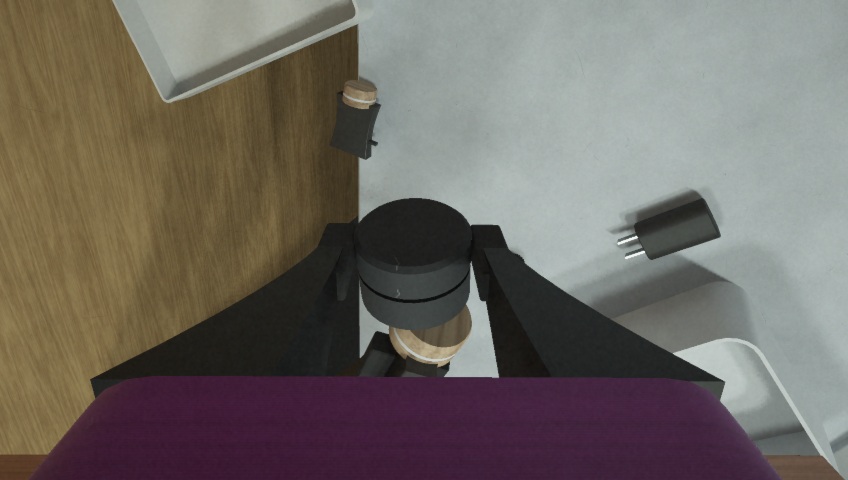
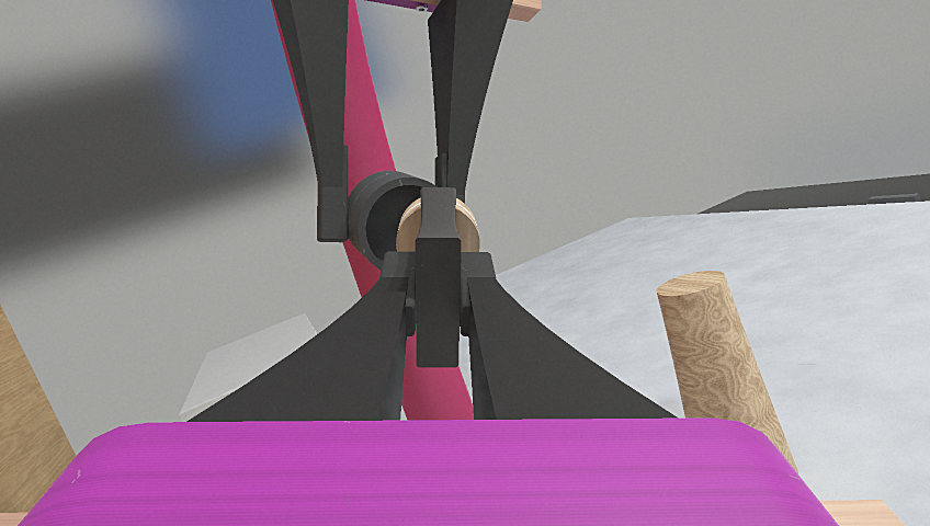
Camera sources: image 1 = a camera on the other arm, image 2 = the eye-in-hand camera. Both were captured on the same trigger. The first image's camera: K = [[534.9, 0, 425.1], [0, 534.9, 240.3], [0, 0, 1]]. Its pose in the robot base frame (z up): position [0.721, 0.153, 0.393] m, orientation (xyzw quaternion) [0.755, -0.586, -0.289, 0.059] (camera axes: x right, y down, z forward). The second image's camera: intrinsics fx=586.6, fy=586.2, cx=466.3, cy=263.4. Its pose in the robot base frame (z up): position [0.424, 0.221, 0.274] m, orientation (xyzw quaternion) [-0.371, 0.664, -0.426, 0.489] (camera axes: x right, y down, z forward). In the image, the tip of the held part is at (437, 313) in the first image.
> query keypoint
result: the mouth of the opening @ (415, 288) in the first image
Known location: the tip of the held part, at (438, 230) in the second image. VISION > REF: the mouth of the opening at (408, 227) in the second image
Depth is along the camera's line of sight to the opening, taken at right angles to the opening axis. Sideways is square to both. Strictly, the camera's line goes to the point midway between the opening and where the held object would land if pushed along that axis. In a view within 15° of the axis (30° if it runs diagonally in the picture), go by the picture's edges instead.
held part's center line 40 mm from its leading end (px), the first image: (402, 367)
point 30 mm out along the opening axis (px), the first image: (418, 348)
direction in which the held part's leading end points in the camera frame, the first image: [0.32, -0.61, -0.72]
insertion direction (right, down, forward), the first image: [-0.03, -0.76, -0.64]
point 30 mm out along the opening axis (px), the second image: (440, 246)
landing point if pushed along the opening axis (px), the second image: (427, 224)
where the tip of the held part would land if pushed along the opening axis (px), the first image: (436, 290)
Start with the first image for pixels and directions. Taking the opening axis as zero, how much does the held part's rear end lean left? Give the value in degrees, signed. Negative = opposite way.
+19.7
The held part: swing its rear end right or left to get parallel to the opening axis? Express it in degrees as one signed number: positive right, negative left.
+19.7
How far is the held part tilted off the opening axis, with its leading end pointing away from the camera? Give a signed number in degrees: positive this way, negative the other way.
-10.3
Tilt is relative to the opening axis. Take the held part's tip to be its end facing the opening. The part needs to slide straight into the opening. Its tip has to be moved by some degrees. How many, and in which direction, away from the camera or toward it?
10.3 degrees, away from the camera.
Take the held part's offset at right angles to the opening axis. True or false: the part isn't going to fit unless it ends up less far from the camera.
False
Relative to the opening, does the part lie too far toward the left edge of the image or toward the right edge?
It lies too far toward the right edge.
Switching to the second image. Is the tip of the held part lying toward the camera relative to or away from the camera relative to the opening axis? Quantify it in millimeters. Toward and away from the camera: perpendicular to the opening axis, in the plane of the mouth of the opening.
away, 5.5 mm
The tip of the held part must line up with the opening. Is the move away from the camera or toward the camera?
toward
